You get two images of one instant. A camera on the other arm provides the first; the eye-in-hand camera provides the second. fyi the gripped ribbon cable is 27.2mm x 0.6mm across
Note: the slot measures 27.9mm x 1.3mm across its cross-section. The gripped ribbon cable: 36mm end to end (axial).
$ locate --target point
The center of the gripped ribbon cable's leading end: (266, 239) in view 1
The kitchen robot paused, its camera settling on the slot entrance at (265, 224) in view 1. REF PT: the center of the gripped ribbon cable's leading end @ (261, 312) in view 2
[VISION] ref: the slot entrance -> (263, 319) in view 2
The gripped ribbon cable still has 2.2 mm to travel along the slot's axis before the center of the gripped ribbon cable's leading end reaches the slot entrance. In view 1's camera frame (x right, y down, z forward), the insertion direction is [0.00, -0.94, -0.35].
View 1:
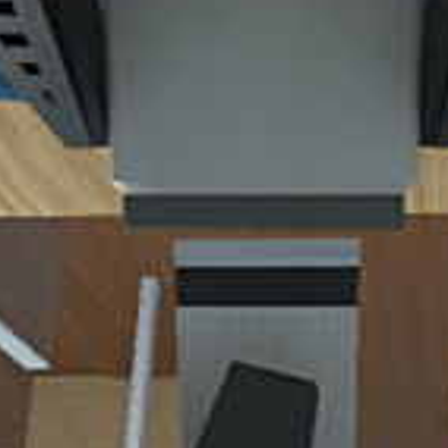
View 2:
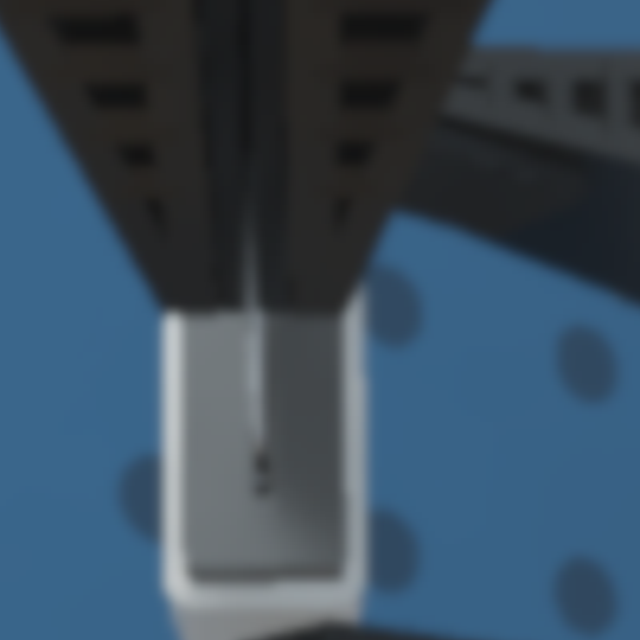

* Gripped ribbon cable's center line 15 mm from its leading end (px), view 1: (267, 338)
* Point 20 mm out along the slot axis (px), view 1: (266, 357)
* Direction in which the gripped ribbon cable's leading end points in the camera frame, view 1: [0.00, -0.94, -0.35]
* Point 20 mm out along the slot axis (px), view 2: (259, 224)
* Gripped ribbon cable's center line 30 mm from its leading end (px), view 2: (251, 156)
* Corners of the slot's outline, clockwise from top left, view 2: (254, 144), (270, 144), (272, 495), (255, 495)
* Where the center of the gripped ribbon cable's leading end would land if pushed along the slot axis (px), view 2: (261, 321)
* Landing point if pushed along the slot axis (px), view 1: (266, 224)
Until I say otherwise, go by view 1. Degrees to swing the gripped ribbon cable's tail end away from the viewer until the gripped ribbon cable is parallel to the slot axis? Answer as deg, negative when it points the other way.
0
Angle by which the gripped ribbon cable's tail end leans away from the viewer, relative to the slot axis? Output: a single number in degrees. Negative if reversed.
0
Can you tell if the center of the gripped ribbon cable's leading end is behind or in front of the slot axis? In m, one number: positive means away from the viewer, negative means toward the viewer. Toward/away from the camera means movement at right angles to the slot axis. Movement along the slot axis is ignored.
0.000
